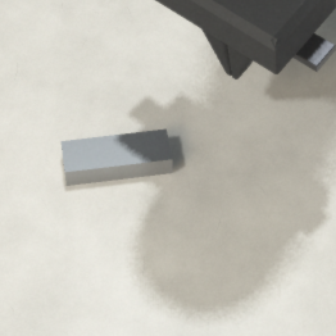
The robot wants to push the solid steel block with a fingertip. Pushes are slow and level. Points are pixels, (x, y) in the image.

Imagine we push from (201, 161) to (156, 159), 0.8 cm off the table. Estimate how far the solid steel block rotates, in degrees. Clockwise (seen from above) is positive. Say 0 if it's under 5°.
0
